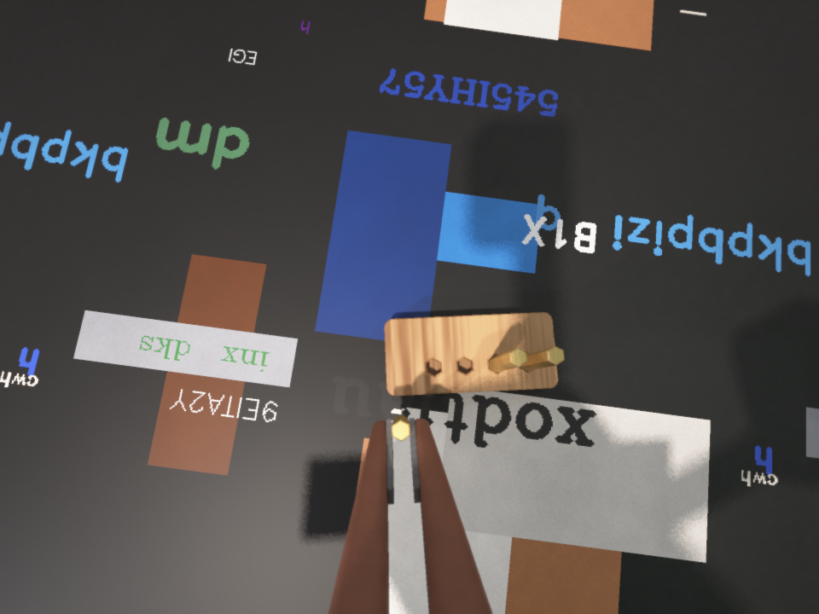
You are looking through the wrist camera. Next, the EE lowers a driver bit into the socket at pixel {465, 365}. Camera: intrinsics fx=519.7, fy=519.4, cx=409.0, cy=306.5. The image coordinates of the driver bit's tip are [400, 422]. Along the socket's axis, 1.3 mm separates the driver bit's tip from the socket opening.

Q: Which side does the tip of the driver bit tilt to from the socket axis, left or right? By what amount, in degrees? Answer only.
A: 1° right
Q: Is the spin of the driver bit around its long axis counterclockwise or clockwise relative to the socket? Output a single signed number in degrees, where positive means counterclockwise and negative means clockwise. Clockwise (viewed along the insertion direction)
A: 0
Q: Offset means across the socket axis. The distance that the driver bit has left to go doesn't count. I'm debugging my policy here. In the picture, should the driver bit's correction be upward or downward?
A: Upward
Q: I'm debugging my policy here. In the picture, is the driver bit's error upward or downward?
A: Downward
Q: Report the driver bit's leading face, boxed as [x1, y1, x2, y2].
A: [393, 414, 408, 430]
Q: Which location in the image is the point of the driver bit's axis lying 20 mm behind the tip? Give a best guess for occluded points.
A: [400, 426]
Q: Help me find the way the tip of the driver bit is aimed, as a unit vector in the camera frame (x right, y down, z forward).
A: [-0.02, 0.17, 0.99]
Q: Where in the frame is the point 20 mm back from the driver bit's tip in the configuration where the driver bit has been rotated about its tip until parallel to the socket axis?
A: [401, 426]
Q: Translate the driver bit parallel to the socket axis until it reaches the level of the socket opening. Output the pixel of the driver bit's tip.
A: [400, 422]
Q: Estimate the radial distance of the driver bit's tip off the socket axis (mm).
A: 29
